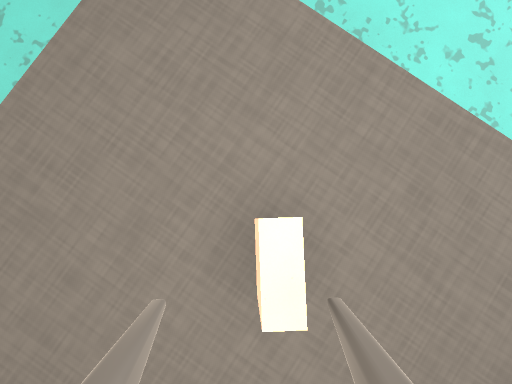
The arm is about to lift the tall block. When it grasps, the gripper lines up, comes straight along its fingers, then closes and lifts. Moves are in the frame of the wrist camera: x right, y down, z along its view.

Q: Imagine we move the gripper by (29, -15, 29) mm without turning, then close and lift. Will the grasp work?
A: Yes.
